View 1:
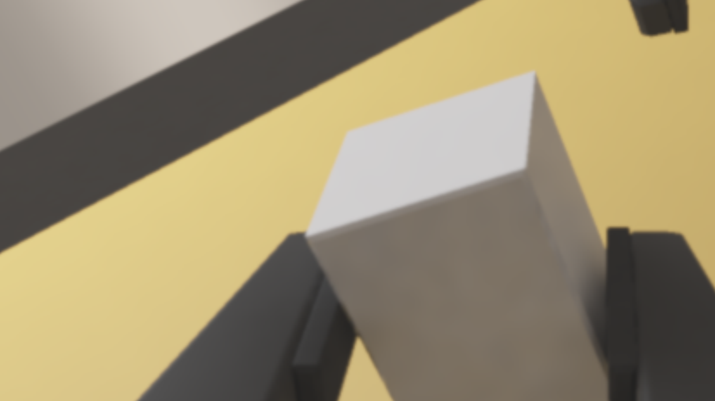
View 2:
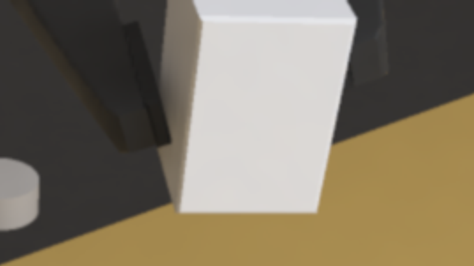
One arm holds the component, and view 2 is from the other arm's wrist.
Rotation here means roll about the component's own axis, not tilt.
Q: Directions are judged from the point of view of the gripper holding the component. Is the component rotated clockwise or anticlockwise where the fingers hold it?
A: Anticlockwise
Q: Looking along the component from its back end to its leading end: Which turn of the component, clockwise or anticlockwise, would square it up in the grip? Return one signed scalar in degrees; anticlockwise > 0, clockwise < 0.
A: -19
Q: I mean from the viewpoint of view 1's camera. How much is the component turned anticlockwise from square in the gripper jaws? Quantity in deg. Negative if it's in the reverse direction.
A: 19
